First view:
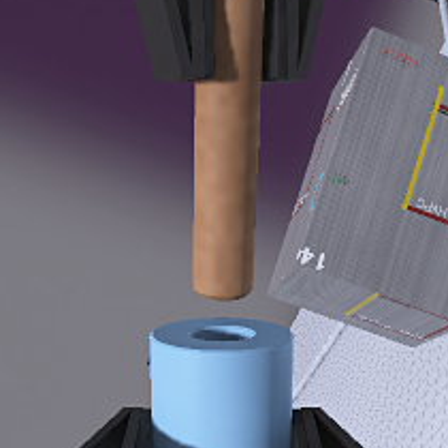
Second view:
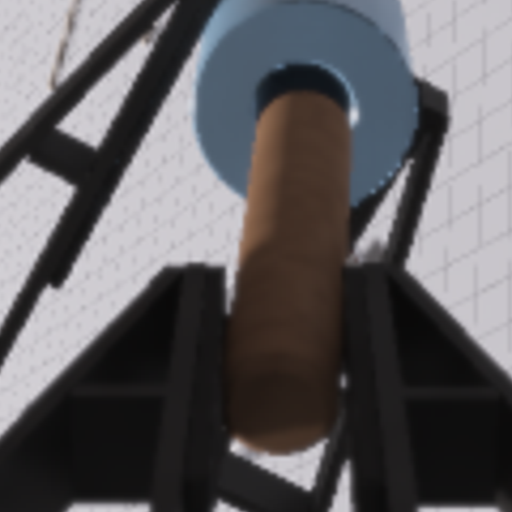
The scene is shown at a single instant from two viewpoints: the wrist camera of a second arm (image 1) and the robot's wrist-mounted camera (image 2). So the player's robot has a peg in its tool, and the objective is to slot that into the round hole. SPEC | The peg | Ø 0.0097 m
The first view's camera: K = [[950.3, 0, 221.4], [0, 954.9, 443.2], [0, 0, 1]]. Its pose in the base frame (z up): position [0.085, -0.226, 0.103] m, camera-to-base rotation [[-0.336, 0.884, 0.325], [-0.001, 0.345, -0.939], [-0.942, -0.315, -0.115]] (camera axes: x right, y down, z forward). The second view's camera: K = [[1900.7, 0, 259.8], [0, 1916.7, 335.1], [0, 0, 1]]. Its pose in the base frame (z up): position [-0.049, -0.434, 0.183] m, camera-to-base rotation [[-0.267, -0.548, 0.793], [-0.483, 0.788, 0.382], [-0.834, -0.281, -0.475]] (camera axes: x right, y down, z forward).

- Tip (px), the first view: [222, 293]
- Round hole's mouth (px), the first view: [221, 333]
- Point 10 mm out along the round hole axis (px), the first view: [221, 271]
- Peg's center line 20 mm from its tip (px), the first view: [226, 166]
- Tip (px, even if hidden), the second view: [304, 131]
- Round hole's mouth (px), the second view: [303, 111]
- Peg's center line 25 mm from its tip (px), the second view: [293, 251]
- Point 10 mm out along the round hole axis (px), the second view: [302, 143]
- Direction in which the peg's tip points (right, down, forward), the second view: [0.06, -0.52, 0.85]
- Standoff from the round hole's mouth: 6.5 mm
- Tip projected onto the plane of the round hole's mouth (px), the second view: [305, 111]
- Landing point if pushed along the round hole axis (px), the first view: [222, 332]

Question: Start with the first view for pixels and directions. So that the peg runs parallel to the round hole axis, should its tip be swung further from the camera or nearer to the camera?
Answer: Nearer

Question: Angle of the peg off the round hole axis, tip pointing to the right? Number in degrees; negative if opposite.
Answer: -1
